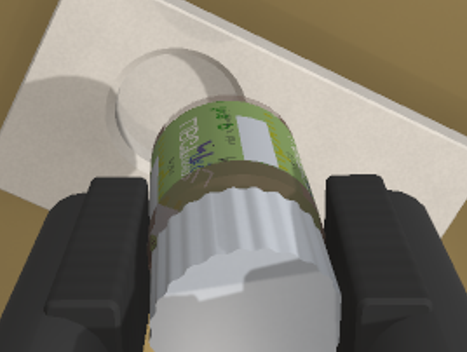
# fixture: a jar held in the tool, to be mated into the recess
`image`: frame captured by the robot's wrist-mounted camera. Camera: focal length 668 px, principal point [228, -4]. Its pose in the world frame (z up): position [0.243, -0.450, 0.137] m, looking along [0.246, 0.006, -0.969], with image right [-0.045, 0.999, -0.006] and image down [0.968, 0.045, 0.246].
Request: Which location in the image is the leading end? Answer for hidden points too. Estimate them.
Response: [223, 154]
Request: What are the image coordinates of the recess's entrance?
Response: [176, 115]
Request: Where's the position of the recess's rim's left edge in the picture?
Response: [113, 108]
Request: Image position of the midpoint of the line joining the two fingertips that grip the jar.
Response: [237, 235]
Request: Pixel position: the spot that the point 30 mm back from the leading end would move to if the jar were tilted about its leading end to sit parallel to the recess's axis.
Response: [220, 260]
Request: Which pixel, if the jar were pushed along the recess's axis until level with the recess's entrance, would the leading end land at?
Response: [224, 105]
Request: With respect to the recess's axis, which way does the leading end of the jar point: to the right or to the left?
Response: left
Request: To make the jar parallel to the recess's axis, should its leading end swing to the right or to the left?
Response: right
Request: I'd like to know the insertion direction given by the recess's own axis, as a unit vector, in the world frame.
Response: [0.00, 0.00, -1.00]
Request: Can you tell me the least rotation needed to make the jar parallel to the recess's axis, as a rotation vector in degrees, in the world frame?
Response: [5, -4, 0]
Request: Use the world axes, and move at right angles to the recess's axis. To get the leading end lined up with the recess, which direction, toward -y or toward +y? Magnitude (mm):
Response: -y, 10 mm
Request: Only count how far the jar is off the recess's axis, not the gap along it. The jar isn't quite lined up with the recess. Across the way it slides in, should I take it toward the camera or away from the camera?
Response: away
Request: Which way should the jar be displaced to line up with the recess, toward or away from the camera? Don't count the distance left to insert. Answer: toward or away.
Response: away
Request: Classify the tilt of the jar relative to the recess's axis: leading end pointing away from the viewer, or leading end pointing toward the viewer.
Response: toward
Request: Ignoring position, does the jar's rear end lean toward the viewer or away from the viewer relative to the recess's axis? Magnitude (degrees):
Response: away, 4 degrees
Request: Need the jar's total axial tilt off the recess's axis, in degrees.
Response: 7 degrees
